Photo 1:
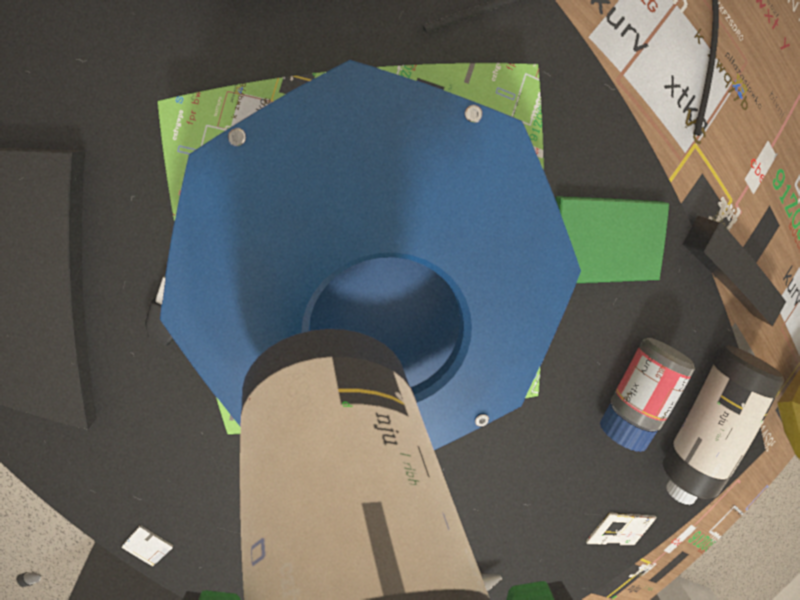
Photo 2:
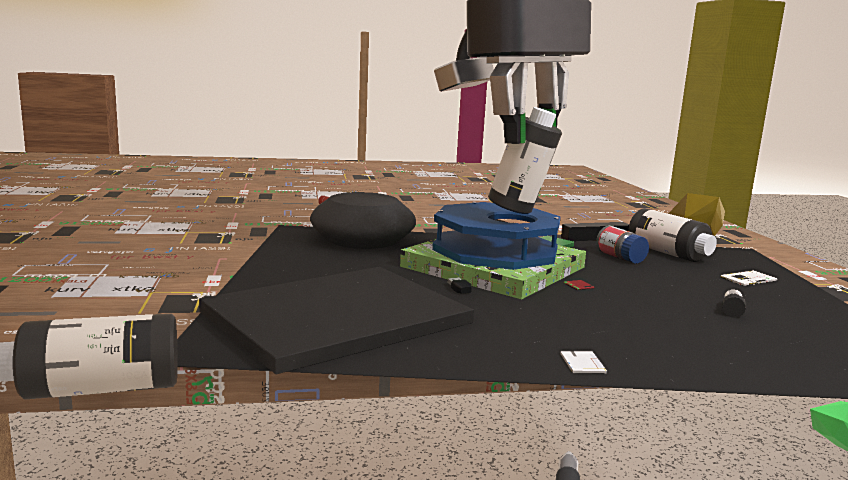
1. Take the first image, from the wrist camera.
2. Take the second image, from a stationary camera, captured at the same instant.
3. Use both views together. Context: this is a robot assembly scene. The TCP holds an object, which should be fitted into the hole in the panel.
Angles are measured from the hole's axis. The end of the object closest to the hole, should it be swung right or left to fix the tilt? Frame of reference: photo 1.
It should be swung right.

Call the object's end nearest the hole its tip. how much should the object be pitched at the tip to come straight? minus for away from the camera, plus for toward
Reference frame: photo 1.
-14°

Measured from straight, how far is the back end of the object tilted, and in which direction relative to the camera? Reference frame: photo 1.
14°, away from the camera

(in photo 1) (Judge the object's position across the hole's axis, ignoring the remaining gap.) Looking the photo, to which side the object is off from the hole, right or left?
Left

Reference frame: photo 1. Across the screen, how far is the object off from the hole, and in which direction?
19.4 mm to the left

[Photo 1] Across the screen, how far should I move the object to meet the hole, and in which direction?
19.4 mm to the right

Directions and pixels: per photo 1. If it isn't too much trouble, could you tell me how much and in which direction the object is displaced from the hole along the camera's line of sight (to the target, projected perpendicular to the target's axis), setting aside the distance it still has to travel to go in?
7.8 mm away from the camera
